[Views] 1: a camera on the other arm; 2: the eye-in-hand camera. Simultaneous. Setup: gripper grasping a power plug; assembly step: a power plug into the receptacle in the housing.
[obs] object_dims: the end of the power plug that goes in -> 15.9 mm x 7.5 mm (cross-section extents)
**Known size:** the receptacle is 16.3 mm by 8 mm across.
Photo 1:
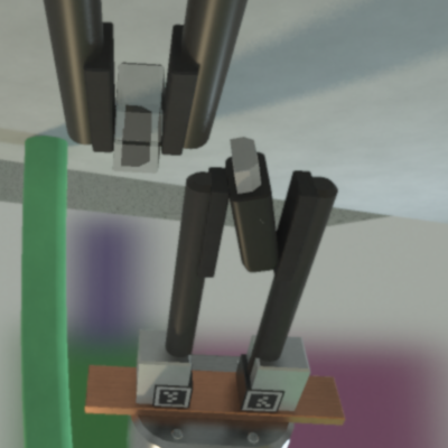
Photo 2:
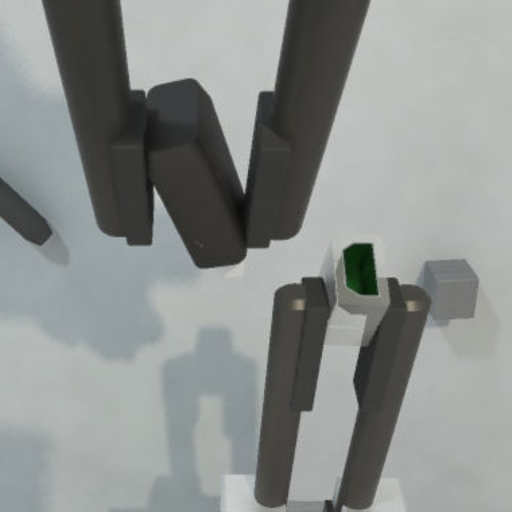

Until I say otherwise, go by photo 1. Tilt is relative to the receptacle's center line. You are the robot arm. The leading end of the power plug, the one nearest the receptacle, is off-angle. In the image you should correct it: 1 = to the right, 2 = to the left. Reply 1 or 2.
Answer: 1
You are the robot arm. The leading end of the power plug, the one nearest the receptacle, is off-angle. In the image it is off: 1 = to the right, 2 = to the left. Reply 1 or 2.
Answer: 2
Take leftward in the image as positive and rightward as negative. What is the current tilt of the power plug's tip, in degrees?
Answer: 17.7°
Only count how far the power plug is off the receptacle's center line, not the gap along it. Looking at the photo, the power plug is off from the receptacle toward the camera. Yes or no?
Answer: No
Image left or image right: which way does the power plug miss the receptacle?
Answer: Image right
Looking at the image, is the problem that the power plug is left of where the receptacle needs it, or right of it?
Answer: It's right of it.
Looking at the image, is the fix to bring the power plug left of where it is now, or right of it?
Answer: The fix is to bring it left.
